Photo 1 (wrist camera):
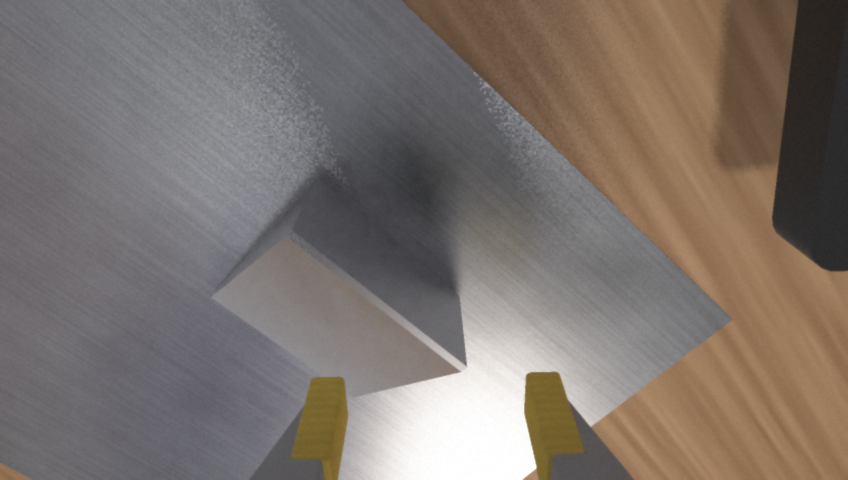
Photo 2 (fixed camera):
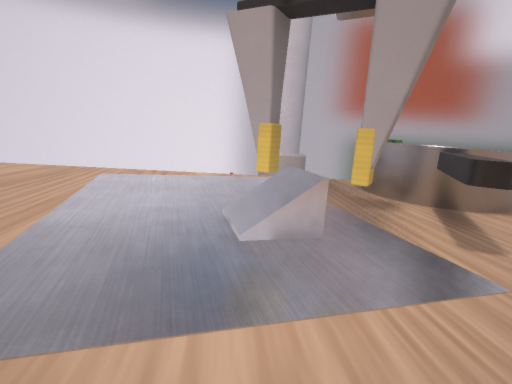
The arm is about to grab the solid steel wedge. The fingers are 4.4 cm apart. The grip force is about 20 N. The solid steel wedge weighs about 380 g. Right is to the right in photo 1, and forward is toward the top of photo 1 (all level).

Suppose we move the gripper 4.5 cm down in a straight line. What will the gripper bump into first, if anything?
The solid steel wedge
